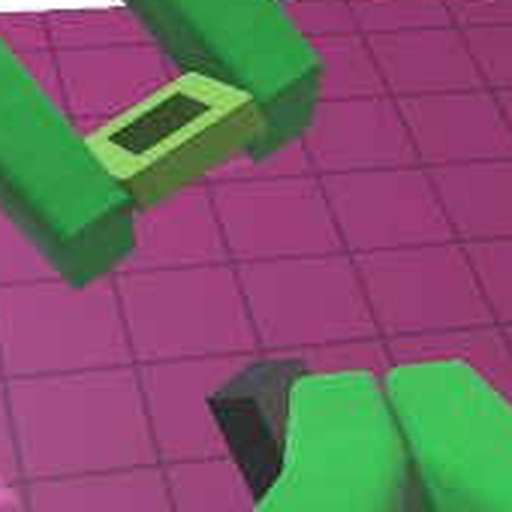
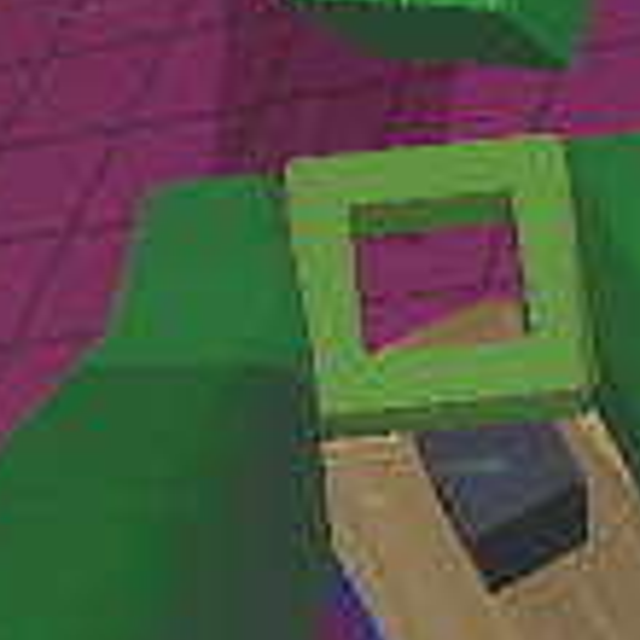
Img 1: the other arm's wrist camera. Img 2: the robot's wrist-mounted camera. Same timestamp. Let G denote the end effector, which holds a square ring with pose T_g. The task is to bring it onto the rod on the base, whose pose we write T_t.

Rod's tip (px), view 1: (253, 378)
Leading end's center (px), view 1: (176, 156)
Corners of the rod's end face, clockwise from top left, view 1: (204, 399), (254, 360), (303, 357), (253, 397)
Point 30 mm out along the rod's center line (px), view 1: (144, 149)
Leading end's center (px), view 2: (438, 302)
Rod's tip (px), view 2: (497, 452)
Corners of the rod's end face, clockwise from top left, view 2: (409, 429), (521, 366), (585, 476), (472, 540)
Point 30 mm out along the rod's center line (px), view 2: (476, 358)
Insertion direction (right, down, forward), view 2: [0.12, 0.25, 0.96]
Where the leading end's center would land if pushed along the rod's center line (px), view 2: (463, 399)
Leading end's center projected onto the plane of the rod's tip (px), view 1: (279, 376)
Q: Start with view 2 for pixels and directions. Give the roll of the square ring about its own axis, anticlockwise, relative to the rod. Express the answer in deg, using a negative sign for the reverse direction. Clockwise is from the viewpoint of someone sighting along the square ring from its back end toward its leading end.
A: -22
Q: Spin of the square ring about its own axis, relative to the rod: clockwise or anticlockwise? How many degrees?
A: 22 degrees clockwise
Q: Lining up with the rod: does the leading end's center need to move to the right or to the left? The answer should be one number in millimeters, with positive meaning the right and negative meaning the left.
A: +2.3
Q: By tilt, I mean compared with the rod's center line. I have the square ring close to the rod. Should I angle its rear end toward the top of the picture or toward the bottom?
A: Bottom
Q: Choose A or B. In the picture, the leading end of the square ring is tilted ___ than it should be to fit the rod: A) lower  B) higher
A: A
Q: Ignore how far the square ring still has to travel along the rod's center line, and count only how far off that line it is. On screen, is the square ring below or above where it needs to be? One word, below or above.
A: above
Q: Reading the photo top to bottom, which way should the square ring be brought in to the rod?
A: Toward the bottom
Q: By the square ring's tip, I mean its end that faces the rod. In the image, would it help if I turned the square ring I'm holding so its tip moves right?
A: Yes
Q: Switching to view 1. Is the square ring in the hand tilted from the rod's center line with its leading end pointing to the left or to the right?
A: Right
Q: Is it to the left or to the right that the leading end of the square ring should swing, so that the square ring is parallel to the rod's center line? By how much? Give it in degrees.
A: 2 degrees left
